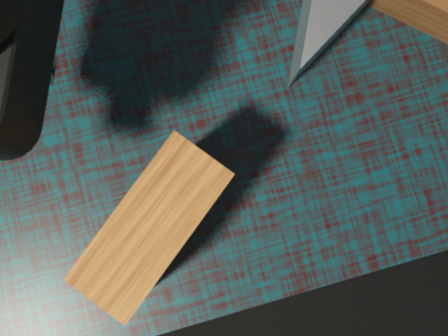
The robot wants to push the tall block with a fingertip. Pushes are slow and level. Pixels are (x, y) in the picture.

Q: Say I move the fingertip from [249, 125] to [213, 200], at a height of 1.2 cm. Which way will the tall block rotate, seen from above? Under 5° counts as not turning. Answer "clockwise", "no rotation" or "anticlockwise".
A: clockwise
